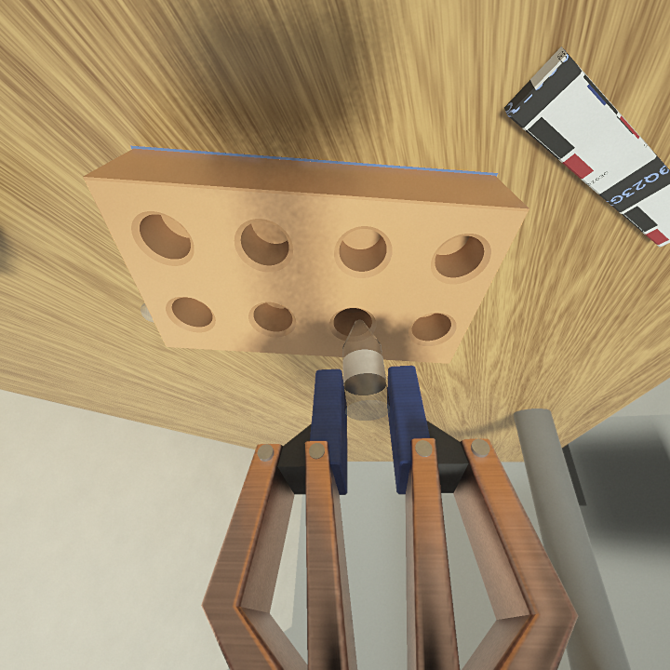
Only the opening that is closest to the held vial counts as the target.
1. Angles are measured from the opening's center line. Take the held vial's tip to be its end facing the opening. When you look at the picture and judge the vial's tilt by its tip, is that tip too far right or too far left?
The tip is too far left.
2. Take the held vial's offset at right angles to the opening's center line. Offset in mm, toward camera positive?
2.8 mm
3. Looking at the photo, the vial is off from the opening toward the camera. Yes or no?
Yes
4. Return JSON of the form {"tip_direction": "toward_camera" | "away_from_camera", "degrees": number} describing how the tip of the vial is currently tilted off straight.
{"tip_direction": "toward_camera", "degrees": 5}
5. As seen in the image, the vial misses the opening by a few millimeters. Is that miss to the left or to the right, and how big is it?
To the right, 3.0 mm
